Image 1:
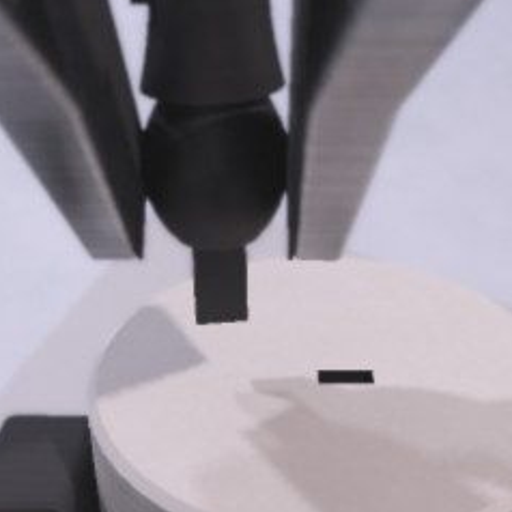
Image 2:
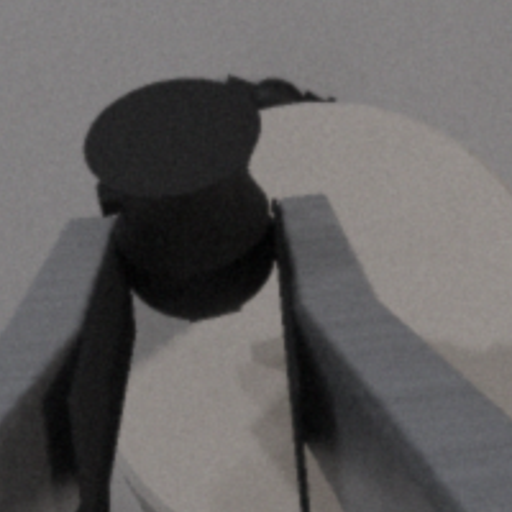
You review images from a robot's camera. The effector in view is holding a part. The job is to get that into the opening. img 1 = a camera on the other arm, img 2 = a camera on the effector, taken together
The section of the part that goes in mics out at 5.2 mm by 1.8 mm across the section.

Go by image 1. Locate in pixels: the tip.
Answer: (221, 318)
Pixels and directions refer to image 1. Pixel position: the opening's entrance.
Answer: (345, 377)
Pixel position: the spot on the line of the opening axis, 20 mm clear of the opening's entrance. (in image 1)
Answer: (355, 199)
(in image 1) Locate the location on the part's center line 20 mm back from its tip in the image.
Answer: (214, 131)
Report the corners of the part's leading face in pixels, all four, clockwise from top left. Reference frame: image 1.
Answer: (195, 315), (246, 311), (248, 321), (196, 325)
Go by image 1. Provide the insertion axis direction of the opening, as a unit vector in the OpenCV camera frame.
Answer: [0.01, 0.85, 0.53]
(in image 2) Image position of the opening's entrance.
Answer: (343, 328)
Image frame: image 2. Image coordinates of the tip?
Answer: (214, 309)
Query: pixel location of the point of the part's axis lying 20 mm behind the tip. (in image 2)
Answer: (197, 238)
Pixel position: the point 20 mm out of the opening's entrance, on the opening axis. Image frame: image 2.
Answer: (346, 259)
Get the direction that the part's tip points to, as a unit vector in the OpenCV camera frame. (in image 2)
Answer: [-0.03, 0.48, 0.88]
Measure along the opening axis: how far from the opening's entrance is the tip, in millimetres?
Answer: 6.2 mm
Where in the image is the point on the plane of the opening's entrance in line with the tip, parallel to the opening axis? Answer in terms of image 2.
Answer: (218, 328)
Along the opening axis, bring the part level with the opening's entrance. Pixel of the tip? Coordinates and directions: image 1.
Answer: (223, 368)
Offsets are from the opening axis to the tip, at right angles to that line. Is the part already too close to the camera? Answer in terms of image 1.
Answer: No
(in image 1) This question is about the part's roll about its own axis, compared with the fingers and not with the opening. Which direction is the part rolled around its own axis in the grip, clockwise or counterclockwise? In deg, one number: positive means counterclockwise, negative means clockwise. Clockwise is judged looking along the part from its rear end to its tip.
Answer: +8
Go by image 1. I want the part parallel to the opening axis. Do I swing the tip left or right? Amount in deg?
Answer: 0 degrees
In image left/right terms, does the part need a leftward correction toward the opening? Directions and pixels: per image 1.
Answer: No
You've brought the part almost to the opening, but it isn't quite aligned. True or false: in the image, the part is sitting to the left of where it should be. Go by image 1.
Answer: True
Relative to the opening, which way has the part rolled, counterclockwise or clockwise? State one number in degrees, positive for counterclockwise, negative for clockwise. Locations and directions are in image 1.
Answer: +8
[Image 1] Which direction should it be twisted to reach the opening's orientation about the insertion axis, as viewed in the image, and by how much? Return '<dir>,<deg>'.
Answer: clockwise,8
